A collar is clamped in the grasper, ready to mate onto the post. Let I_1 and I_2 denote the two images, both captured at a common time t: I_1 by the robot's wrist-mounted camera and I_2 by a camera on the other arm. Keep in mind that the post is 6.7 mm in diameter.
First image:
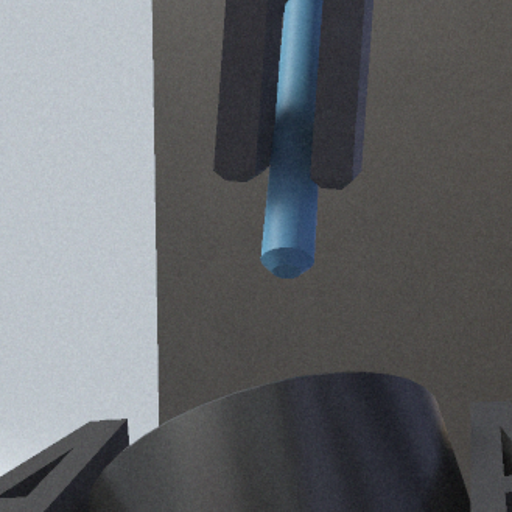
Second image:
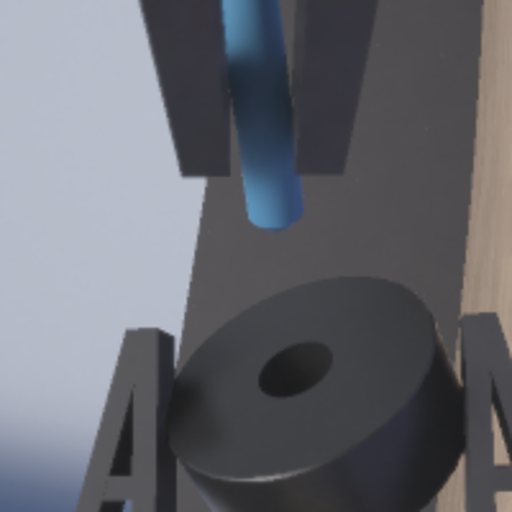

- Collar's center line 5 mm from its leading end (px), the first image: [281, 507]
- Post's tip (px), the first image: [286, 271]
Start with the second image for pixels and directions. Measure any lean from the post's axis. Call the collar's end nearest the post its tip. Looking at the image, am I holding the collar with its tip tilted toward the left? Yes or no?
Yes
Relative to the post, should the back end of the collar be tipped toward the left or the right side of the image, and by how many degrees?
Toward the left side, 16 degrees
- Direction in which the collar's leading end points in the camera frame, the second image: [-0.42, -0.83, -0.35]
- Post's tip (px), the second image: [277, 223]
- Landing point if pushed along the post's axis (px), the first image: [286, 272]
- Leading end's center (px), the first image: [271, 462]
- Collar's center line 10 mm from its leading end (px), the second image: [321, 419]
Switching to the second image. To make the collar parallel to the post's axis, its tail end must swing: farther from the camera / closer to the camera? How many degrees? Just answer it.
2 degrees farther
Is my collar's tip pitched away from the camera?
Yes.
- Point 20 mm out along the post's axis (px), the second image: [293, 350]
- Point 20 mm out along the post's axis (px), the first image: [274, 431]
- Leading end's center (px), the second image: [295, 369]
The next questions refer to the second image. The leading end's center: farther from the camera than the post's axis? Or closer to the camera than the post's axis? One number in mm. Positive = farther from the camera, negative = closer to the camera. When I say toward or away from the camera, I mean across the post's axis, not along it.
0
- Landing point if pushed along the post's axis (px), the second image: [277, 222]
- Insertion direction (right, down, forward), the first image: [-0.02, -0.75, 0.66]
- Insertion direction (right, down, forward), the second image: [-0.15, -0.89, -0.43]
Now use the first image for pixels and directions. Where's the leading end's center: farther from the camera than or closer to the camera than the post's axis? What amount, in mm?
0 mm
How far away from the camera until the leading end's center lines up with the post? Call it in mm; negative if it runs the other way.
0
